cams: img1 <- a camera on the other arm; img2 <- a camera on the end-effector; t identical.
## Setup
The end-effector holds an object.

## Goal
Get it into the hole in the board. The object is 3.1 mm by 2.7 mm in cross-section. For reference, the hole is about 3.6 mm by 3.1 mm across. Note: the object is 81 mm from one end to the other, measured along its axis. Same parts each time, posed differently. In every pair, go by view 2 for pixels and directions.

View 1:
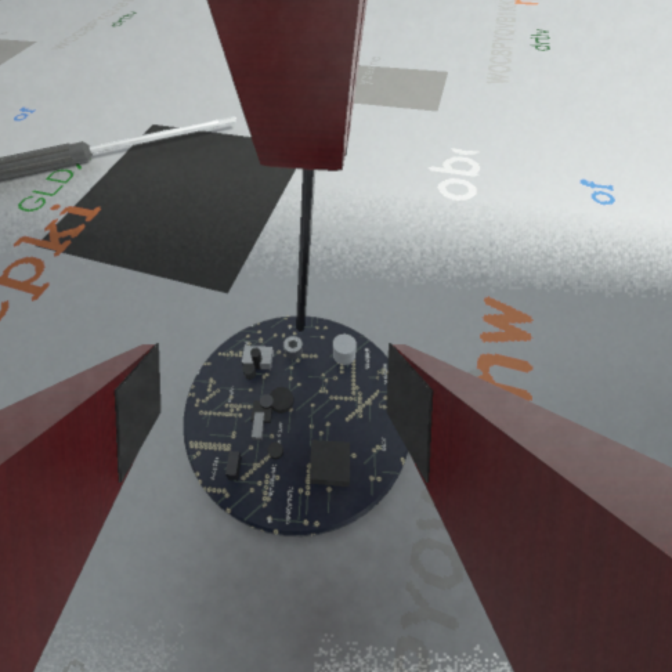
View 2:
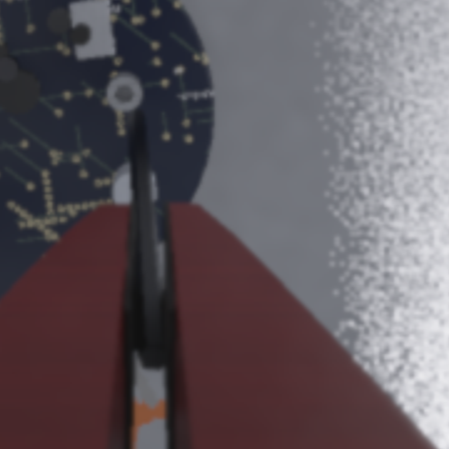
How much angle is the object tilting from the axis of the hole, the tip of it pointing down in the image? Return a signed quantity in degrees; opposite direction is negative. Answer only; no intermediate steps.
-5

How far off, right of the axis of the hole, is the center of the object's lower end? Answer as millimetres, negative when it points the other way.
2.1
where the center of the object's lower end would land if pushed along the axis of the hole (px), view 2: [136, 108]
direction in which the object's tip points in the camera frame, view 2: [-0.03, -0.20, 0.98]
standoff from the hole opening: 6.9 mm

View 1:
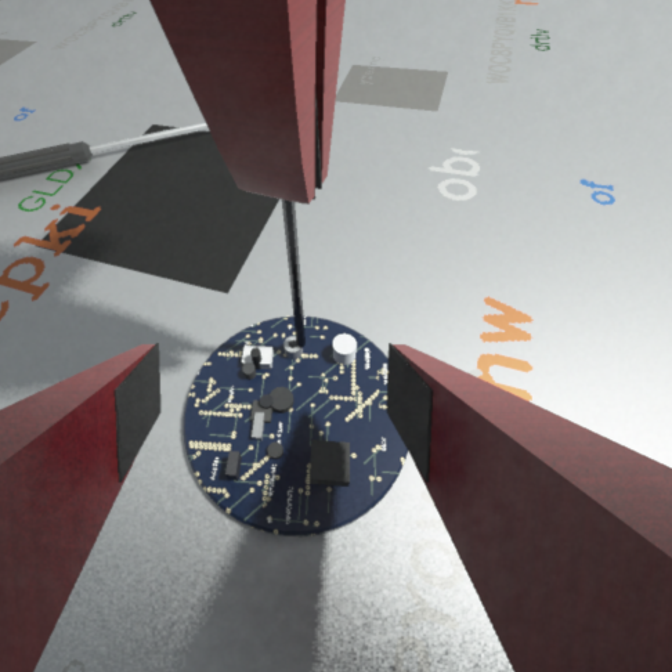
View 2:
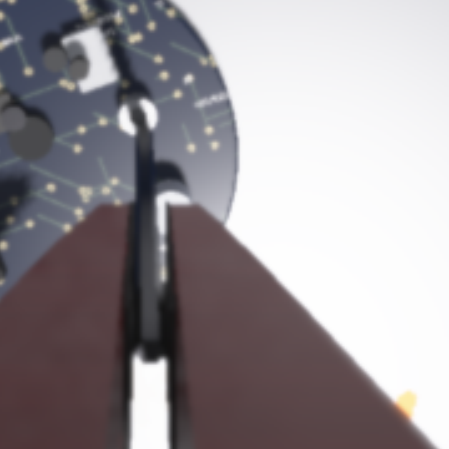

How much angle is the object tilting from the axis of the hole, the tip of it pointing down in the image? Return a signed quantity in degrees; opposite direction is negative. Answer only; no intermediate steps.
0

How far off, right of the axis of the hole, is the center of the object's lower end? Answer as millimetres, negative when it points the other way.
0.9
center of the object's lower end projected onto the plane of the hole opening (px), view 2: [143, 132]
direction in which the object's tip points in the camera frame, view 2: [-0.01, -0.16, 0.99]
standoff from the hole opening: 0.1 mm
